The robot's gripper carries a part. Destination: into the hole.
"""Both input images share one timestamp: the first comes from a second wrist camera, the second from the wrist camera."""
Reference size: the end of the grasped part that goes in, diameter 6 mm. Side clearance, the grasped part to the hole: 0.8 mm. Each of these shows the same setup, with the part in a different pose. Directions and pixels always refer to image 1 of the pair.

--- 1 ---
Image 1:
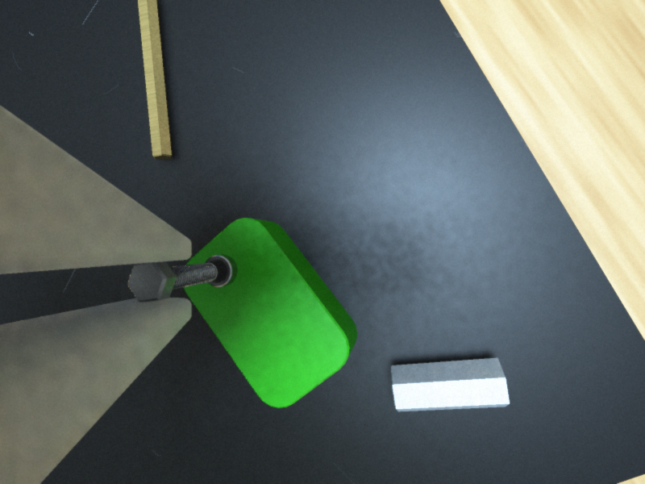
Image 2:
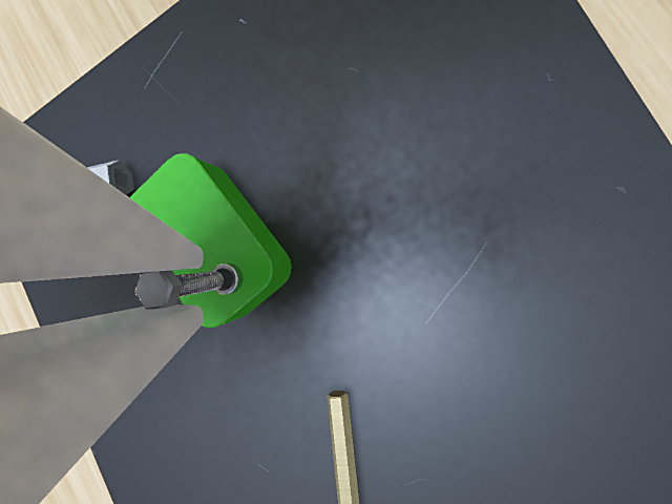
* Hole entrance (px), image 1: (216, 271)
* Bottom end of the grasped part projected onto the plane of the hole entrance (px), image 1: (216, 271)

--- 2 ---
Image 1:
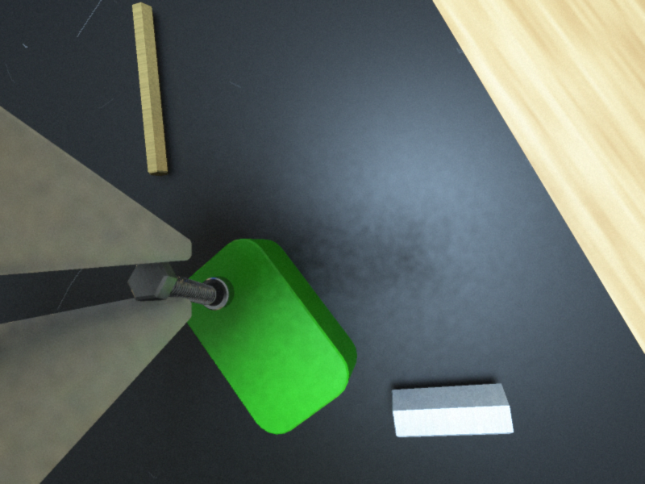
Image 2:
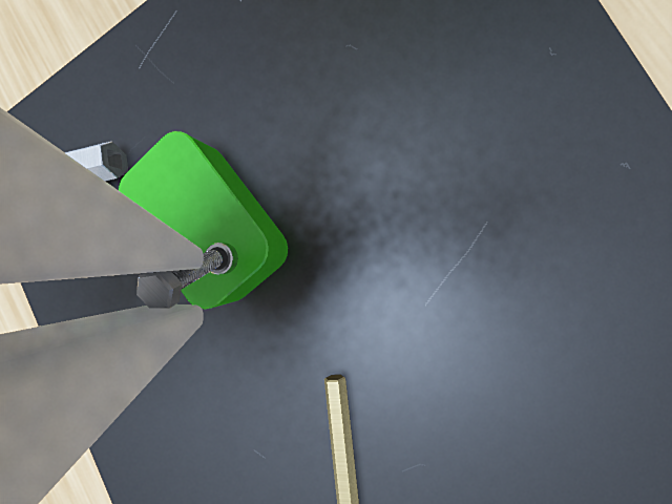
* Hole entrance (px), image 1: (212, 294)
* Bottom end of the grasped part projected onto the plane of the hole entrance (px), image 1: (212, 294)
